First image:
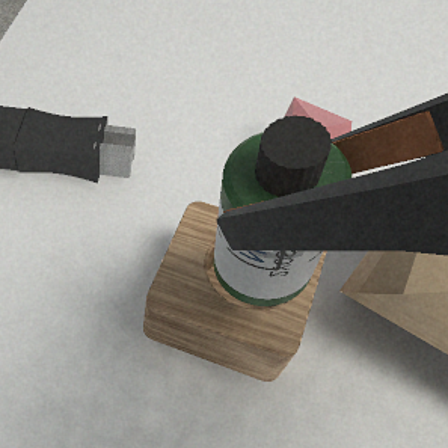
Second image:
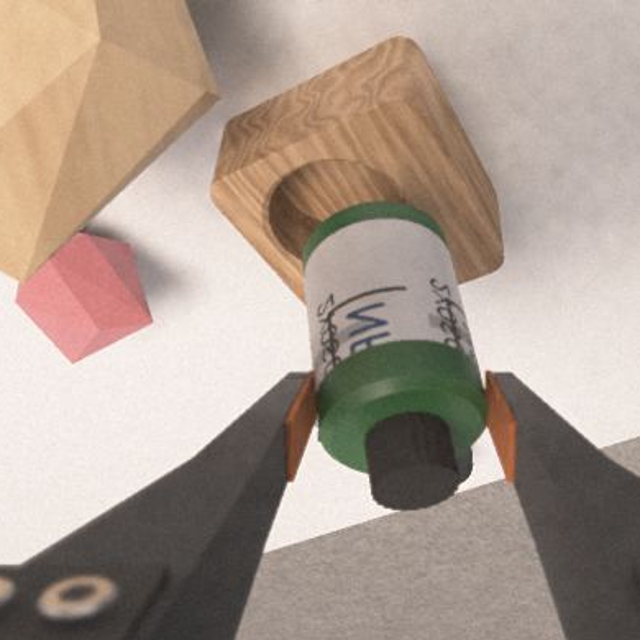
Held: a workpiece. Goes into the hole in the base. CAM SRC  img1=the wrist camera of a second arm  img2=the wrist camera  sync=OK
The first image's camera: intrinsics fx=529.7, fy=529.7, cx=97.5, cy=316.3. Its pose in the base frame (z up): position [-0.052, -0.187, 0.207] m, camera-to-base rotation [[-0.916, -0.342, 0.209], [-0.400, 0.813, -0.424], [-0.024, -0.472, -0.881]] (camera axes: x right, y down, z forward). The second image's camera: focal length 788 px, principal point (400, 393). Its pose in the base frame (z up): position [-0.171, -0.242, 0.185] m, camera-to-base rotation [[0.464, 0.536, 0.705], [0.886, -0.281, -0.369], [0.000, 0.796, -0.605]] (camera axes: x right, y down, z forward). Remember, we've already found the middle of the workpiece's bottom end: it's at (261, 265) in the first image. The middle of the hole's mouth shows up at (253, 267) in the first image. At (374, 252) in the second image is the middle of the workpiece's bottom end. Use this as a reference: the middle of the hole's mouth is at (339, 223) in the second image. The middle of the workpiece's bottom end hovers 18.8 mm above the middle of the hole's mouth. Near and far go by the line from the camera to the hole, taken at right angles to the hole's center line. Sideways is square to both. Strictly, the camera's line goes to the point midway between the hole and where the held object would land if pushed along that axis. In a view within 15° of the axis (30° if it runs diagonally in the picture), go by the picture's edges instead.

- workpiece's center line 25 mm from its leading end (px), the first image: (272, 227)
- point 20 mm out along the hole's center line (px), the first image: (265, 237)
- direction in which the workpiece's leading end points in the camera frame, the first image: [0.15, 0.40, 0.91]
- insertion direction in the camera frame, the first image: [0.02, 0.47, 0.88]
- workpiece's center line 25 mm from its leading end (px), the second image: (388, 332)
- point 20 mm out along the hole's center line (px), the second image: (335, 278)
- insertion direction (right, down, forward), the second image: [0.00, -0.80, 0.61]
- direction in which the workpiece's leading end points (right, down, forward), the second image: [-0.14, -0.80, 0.59]
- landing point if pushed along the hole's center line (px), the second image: (375, 201)
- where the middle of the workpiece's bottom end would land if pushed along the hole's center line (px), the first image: (249, 292)

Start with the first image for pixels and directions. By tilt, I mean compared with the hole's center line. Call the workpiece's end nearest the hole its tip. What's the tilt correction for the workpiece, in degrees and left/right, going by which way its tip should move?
4° left

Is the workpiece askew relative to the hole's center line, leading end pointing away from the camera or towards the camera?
away

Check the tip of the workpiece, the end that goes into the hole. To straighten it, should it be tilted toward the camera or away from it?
Toward the camera

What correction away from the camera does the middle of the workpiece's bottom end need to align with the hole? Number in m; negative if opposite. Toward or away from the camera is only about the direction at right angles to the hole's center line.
0.0117

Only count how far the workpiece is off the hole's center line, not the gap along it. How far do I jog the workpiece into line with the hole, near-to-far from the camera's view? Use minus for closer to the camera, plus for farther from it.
+11.7 mm
